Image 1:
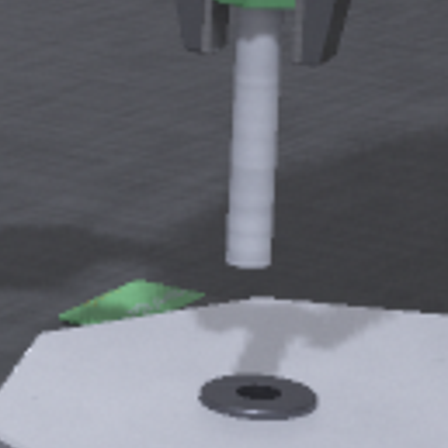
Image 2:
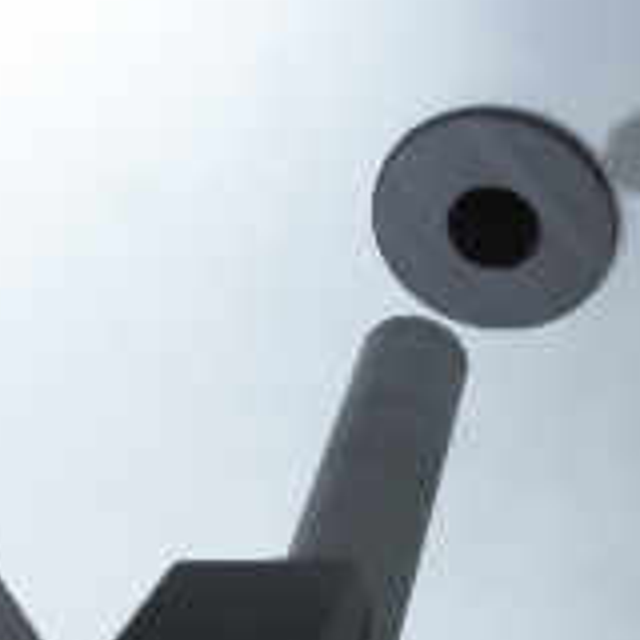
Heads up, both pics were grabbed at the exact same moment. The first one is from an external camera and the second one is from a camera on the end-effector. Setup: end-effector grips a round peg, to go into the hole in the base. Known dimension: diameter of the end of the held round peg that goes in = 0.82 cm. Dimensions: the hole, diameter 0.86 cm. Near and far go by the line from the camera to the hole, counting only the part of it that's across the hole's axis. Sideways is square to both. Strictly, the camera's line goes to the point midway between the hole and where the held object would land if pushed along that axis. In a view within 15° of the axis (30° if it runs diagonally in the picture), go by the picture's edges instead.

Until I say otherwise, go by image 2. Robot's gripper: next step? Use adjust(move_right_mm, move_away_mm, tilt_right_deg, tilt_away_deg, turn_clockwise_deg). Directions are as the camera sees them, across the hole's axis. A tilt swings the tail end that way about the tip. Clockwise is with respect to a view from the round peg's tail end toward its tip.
adjust(3.2, 1.3, 0, 0, 0)
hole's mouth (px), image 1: [258, 392]
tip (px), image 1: [248, 261]
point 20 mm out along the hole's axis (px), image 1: [263, 289]
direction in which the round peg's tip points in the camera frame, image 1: [-0.03, 0.98, 0.18]
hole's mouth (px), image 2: [493, 228]
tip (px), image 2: [415, 360]
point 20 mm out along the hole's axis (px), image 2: [462, 346]
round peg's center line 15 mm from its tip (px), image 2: [379, 477]
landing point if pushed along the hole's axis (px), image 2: [462, 205]
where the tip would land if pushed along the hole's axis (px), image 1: [241, 394]
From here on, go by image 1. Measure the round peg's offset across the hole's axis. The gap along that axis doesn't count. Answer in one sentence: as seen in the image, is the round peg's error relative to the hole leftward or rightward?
Its error is leftward.
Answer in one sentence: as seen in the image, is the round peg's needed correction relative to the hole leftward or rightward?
Its needed correction is rightward.
